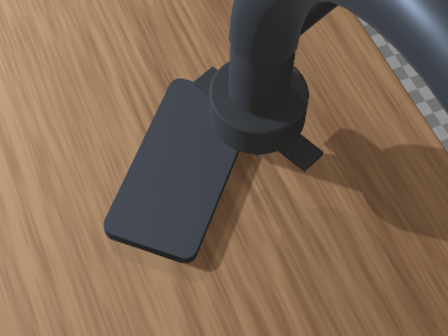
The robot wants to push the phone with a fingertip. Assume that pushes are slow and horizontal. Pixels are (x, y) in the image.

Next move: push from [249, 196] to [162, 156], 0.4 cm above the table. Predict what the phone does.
It slides along with almost no turn.
